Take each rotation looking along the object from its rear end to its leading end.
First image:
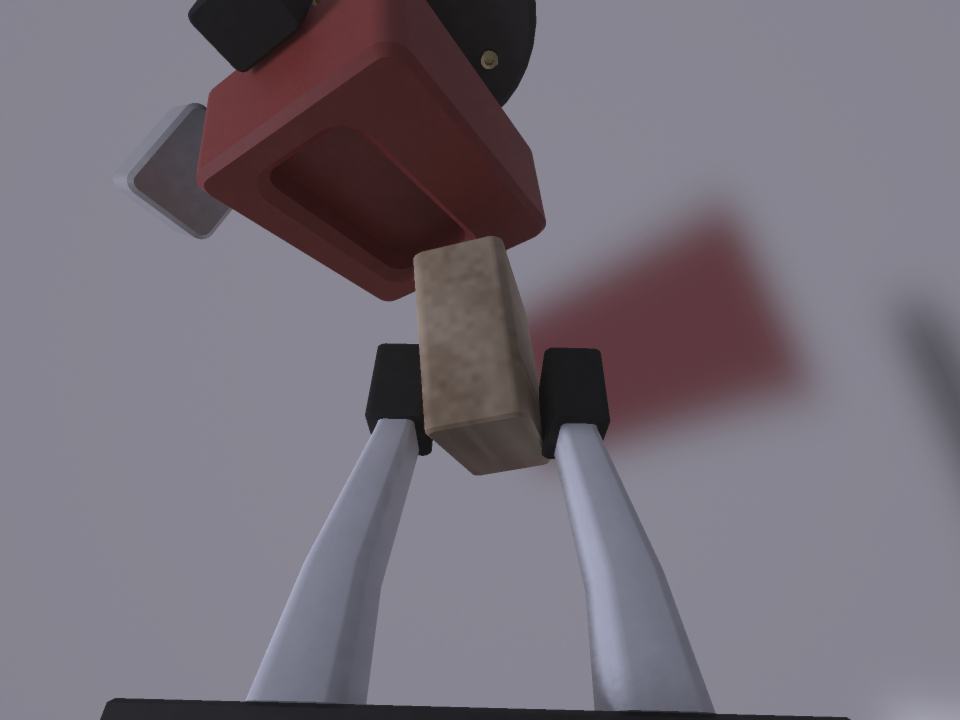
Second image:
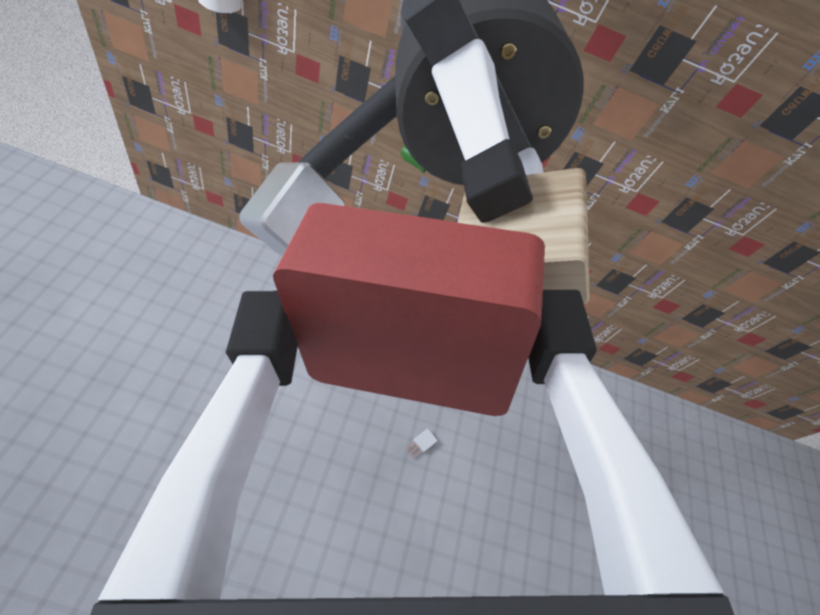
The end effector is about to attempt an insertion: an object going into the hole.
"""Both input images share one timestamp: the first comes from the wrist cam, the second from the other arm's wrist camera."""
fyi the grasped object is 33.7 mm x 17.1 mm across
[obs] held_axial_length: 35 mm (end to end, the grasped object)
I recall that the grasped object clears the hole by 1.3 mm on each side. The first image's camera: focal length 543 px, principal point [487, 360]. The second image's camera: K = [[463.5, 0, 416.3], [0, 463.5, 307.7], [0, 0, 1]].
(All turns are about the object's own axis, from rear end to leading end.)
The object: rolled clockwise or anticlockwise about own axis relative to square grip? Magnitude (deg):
Anticlockwise, 13 deg
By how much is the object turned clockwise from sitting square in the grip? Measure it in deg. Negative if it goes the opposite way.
-13
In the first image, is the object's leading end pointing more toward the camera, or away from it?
Away
